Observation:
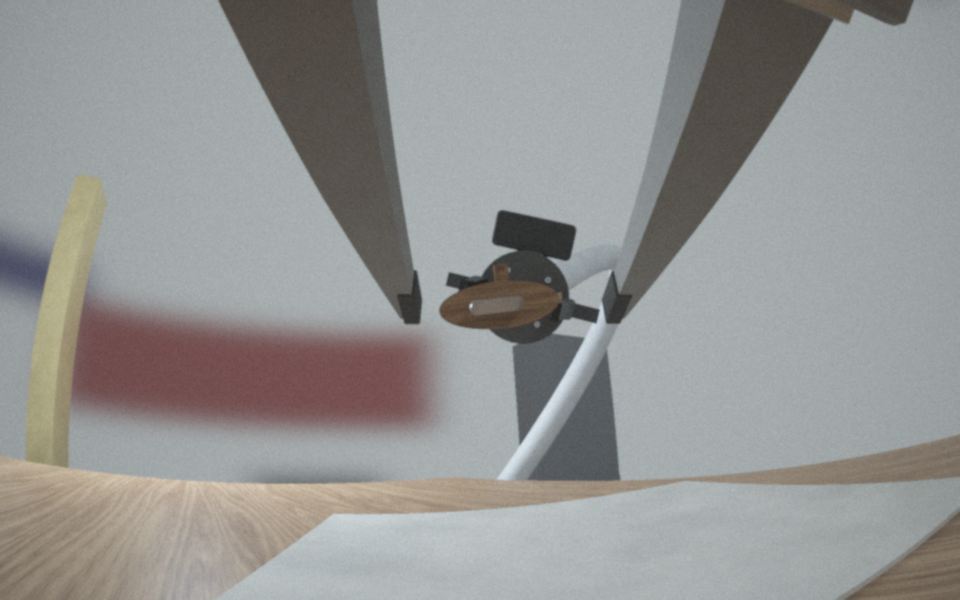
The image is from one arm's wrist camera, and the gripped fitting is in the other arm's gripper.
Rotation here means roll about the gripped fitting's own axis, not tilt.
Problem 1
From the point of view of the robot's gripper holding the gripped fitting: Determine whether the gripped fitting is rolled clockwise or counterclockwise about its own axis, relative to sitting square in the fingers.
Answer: clockwise
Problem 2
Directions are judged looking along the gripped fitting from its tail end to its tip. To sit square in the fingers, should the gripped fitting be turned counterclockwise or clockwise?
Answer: counterclockwise
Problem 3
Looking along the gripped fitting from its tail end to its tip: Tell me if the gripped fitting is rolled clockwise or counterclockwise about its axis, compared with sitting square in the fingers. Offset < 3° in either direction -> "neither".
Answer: clockwise
